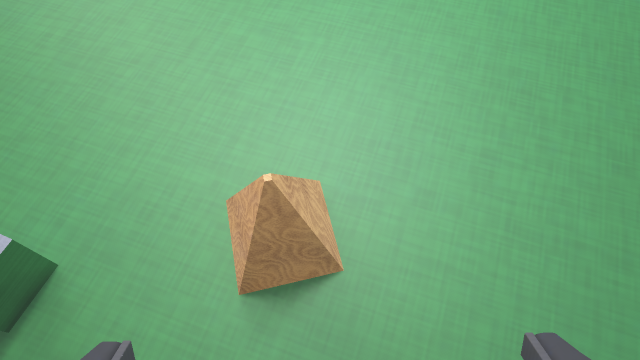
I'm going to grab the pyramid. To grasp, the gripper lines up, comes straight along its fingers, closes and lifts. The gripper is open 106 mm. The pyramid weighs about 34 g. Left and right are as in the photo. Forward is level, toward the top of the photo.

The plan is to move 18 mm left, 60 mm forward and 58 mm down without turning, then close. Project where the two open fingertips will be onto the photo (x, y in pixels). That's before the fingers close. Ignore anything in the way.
(175, 229) and (402, 224)

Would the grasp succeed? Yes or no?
Yes

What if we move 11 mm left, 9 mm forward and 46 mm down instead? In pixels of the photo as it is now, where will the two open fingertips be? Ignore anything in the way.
(160, 340) and (439, 335)

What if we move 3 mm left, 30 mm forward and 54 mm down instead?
(195, 291) and (445, 285)
